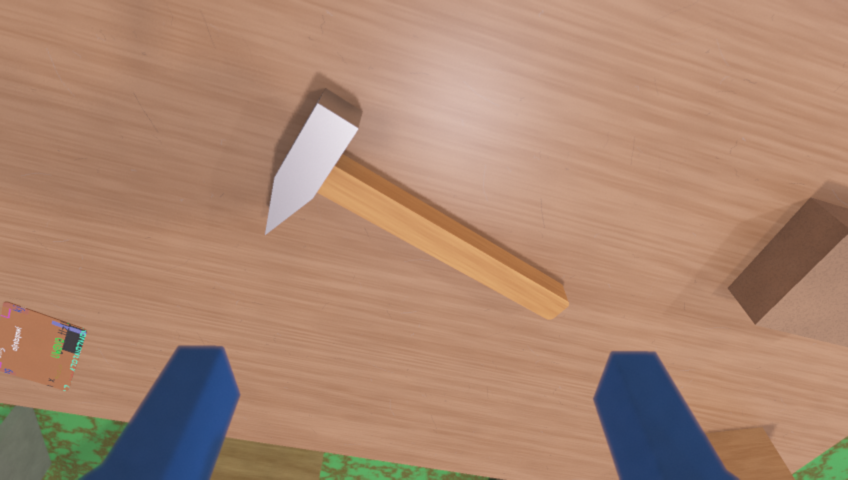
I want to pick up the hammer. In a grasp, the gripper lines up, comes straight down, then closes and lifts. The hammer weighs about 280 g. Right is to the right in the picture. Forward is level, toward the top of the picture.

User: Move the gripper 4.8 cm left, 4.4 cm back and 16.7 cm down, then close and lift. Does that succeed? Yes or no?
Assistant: Yes

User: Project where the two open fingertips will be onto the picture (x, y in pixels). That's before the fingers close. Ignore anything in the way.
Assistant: [262, 170] and [401, 173]
